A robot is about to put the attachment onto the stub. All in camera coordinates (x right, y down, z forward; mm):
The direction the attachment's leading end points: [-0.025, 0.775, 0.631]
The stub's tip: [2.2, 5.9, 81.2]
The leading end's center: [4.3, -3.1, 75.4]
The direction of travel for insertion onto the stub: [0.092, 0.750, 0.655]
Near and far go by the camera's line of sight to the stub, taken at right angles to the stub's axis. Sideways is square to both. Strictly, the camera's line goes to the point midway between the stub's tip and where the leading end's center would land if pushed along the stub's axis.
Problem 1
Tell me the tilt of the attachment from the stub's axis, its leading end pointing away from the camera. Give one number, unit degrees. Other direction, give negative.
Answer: -2

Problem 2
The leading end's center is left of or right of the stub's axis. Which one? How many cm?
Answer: right, 0.31 cm

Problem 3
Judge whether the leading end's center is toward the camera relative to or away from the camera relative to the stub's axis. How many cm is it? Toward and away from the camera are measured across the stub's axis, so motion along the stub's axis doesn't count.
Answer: away, 0.15 cm

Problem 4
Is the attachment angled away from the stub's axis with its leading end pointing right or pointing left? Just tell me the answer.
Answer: left
